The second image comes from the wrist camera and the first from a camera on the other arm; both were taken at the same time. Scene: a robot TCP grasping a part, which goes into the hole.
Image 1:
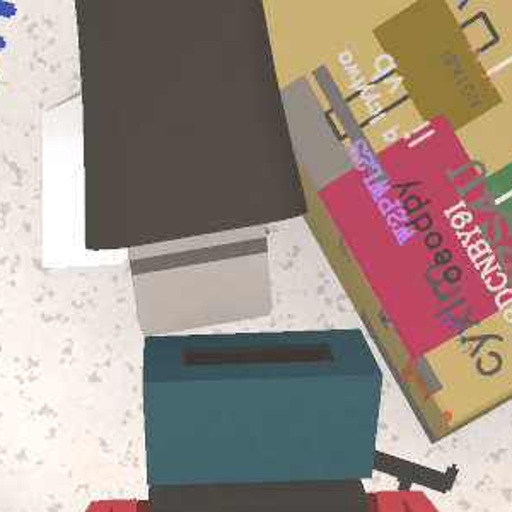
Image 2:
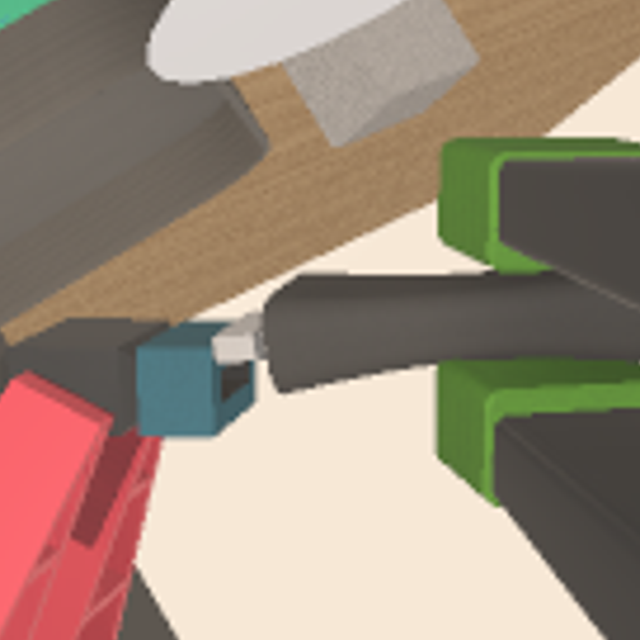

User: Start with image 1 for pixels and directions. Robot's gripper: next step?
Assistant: Swing the part's tail end 7° to the right and 6° nearer to the camera, pivoting on its tip. Turn it 5° clockwise, as seen from its tail end. Move the part 4 mm to the right and 5 mm nearer to the camera. Then slide it straight in.

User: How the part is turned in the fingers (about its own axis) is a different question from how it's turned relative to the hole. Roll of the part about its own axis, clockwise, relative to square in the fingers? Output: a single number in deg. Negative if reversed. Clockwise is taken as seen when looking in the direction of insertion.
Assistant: -6
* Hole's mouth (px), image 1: (256, 354)
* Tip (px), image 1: (205, 322)
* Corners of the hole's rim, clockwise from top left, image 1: (186, 349), (324, 344), (330, 359), (187, 364)
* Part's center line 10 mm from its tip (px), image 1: (188, 182)
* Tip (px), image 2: (231, 337)
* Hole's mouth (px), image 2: (235, 376)
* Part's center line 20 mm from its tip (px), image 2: (411, 321)
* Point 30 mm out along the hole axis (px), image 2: (511, 379)
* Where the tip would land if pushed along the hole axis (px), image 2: (224, 337)
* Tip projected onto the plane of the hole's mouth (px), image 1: (205, 332)
